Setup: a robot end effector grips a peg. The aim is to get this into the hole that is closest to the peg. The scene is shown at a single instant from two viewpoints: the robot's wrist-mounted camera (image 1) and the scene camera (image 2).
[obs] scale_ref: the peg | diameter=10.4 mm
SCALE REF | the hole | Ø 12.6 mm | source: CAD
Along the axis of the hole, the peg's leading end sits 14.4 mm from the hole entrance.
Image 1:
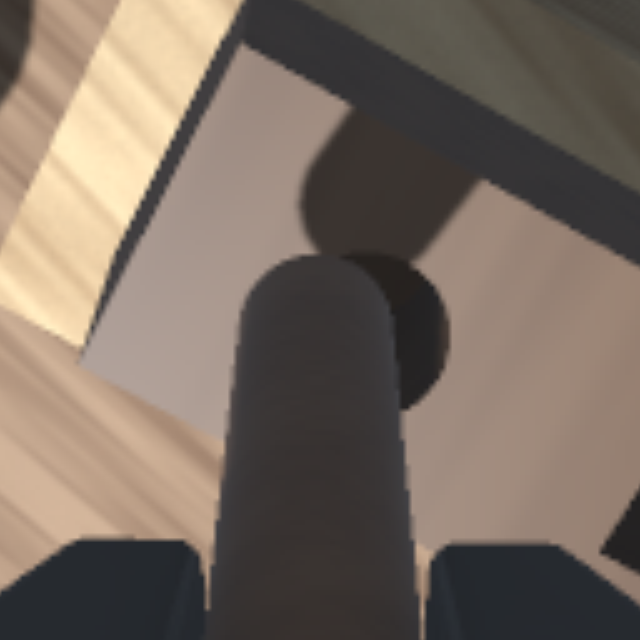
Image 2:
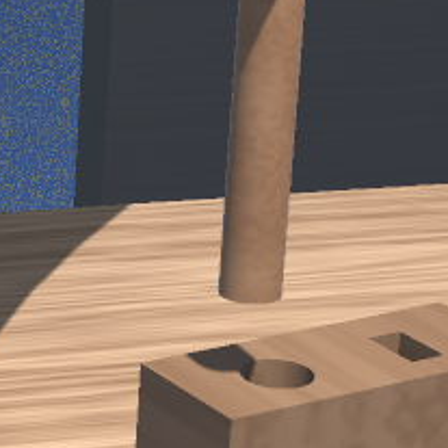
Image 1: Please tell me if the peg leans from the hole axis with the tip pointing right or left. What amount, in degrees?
0°
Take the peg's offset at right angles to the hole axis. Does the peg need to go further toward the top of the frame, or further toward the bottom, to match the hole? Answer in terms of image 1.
Further toward the bottom
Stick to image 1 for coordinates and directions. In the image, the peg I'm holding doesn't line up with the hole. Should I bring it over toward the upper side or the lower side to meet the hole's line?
lower
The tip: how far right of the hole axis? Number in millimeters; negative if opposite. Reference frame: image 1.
-4
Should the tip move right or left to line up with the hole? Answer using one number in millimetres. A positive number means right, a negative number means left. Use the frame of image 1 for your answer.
4
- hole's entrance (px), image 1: (364, 338)
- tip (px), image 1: (315, 331)
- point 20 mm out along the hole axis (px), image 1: (368, 419)
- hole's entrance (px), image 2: (277, 373)
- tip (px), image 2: (249, 292)
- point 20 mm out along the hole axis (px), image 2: (285, 260)
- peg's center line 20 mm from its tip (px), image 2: (258, 176)
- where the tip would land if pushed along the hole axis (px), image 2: (243, 374)
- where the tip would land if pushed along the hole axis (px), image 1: (316, 279)
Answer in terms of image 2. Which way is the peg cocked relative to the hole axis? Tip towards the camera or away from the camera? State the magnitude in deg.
0°
